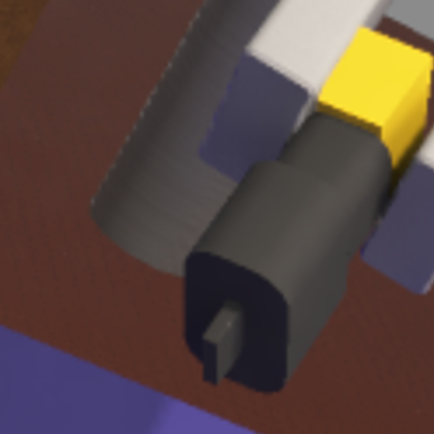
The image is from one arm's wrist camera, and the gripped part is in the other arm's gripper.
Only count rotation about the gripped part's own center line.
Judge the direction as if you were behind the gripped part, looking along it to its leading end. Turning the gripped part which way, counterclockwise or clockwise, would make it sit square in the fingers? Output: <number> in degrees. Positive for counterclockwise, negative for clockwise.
16
